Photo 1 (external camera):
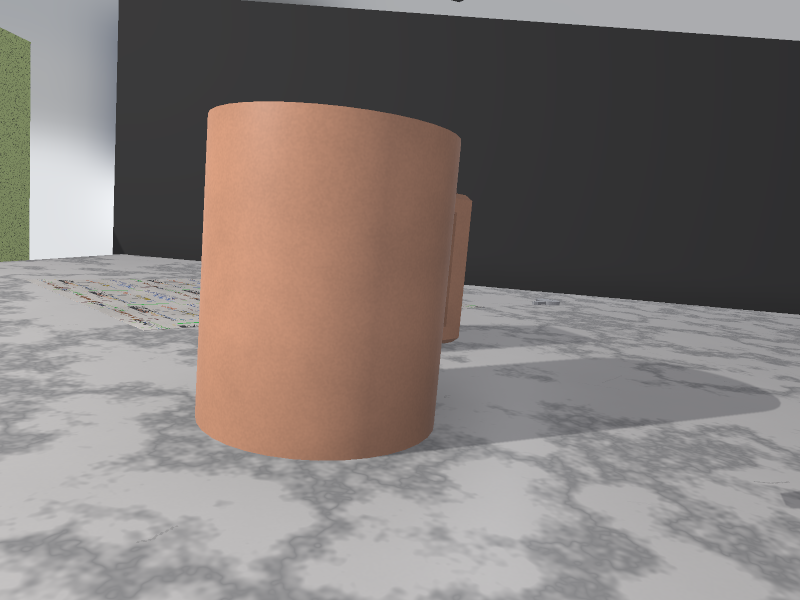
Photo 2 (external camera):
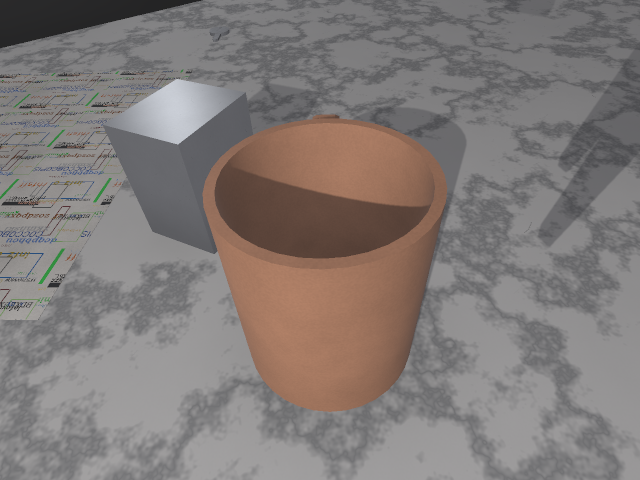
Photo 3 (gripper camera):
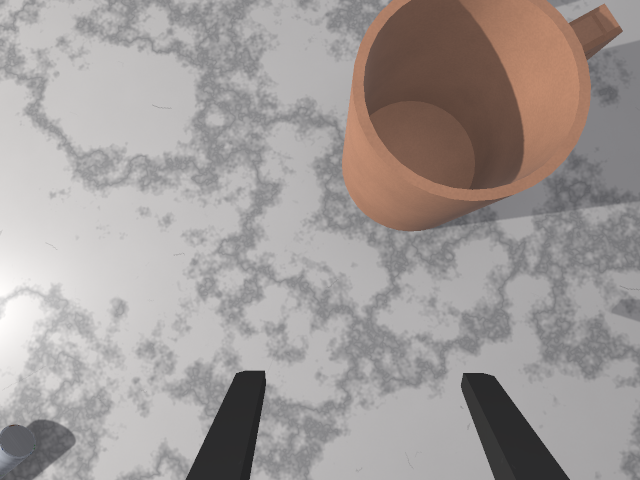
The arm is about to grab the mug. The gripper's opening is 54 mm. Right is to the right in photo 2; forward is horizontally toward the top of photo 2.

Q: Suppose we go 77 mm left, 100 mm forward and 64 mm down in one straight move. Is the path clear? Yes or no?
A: No
